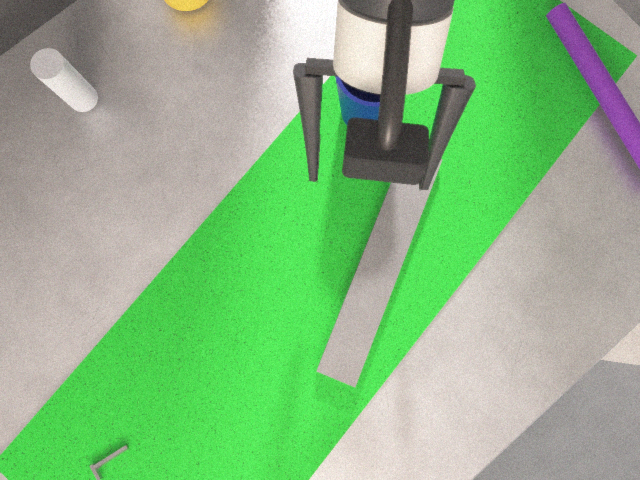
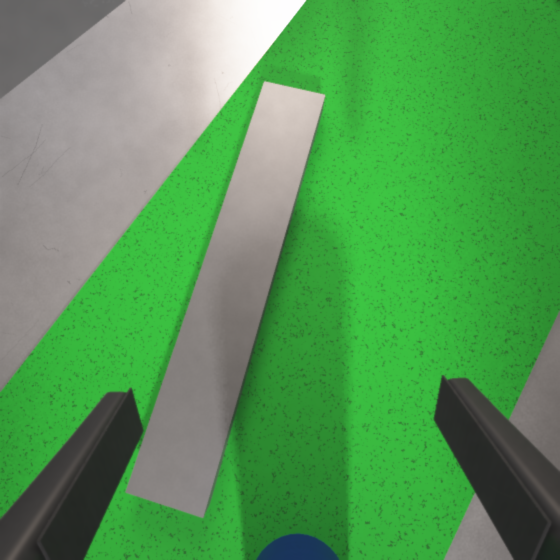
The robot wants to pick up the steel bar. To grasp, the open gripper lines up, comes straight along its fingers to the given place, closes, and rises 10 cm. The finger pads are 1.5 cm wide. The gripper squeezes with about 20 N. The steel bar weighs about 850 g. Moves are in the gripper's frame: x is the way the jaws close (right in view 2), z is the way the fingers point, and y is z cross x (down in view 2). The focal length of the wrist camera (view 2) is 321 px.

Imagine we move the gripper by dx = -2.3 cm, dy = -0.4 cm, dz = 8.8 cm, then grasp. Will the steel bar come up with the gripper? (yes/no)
no

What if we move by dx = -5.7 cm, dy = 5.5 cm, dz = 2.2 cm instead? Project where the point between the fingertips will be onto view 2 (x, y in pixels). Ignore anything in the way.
[148, 476]

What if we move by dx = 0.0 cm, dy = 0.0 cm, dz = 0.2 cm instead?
[287, 399]

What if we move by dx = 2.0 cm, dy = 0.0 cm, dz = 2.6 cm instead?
[343, 345]

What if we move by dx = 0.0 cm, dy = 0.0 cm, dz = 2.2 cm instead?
[285, 355]
